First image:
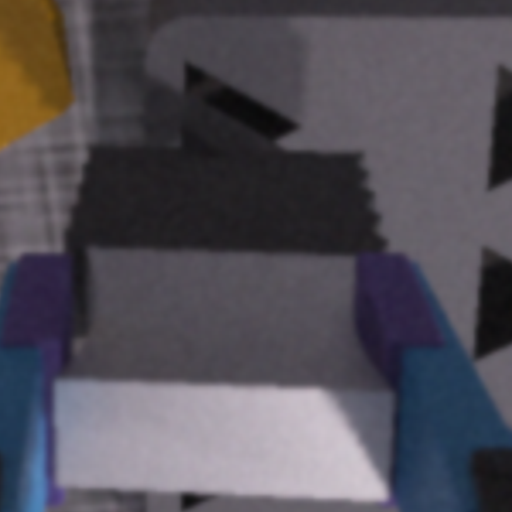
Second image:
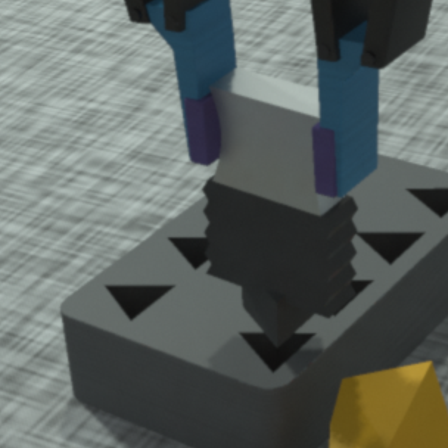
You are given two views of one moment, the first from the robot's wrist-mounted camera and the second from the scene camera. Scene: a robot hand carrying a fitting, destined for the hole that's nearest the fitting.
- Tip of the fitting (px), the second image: (280, 322)
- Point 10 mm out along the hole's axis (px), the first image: (224, 144)
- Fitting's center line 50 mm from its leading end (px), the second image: (279, 201)
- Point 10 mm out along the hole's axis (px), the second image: (275, 323)
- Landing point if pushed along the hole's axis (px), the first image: (223, 140)
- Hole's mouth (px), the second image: (276, 345)
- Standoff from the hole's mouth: 8.4 mm
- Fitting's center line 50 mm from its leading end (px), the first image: (223, 281)
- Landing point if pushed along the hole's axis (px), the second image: (280, 341)
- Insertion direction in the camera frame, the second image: [0.07, 0.82, 0.57]

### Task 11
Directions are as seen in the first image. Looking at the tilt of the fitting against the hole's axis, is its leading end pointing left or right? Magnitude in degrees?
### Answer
Right, 2 deg

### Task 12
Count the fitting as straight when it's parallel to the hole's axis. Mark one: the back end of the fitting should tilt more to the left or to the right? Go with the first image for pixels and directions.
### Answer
right
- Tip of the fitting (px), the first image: (224, 156)
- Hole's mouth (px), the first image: (223, 125)
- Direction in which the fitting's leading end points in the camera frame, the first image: [0.06, -0.28, 0.96]

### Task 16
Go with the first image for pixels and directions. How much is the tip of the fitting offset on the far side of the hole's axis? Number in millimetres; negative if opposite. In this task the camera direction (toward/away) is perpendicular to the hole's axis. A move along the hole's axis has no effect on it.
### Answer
3.3
